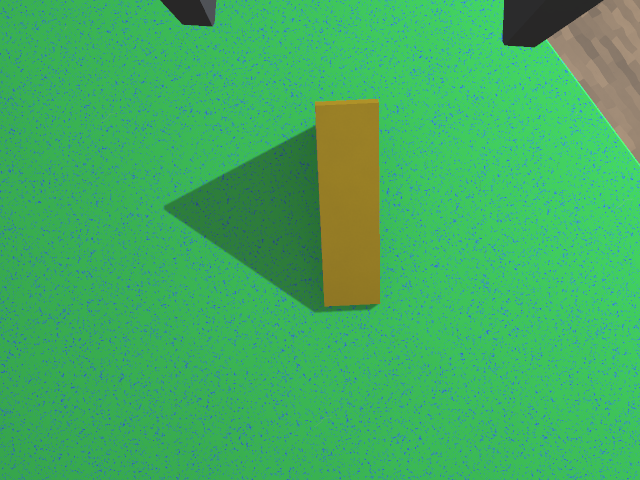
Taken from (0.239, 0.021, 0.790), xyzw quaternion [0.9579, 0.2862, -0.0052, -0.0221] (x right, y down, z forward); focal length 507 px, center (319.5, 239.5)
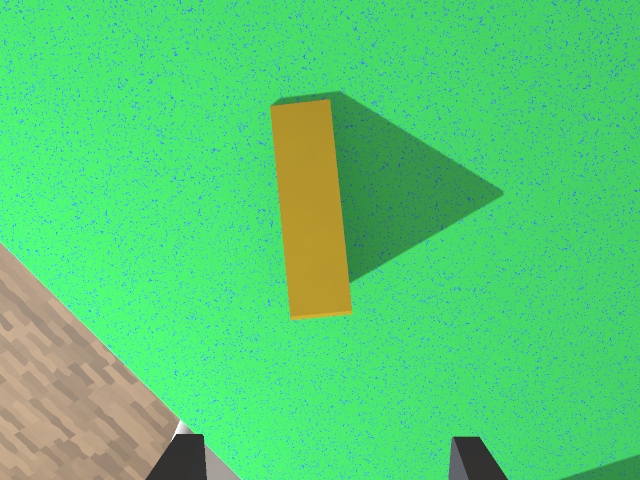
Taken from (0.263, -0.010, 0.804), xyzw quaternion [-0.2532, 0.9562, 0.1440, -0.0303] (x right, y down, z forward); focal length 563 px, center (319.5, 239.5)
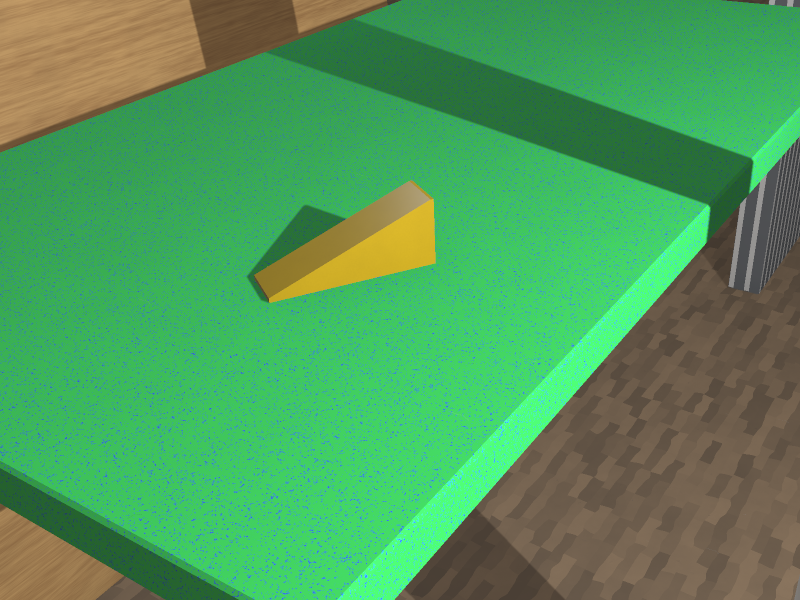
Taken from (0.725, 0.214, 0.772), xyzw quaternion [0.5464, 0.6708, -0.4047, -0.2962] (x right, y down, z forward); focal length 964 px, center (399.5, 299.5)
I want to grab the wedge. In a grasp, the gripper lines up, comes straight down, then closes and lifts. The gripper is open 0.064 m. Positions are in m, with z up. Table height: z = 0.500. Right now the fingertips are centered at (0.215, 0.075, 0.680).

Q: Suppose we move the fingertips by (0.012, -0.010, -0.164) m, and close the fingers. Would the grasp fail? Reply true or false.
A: false

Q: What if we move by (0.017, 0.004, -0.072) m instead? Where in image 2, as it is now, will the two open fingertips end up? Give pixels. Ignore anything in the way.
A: (199, 321) and (367, 322)

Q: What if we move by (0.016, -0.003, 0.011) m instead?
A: (141, 450) and (409, 452)
